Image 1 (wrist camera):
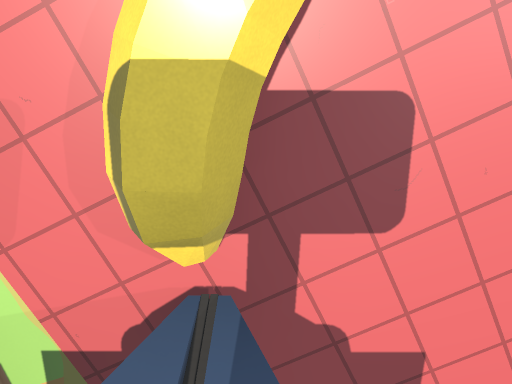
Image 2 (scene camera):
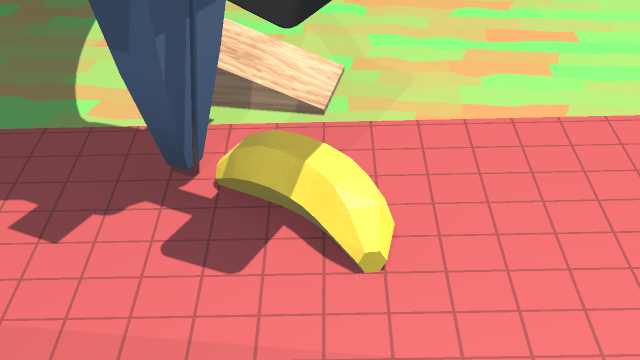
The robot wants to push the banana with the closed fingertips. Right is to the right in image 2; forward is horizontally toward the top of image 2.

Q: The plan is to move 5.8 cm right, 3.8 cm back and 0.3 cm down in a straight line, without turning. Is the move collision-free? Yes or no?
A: No
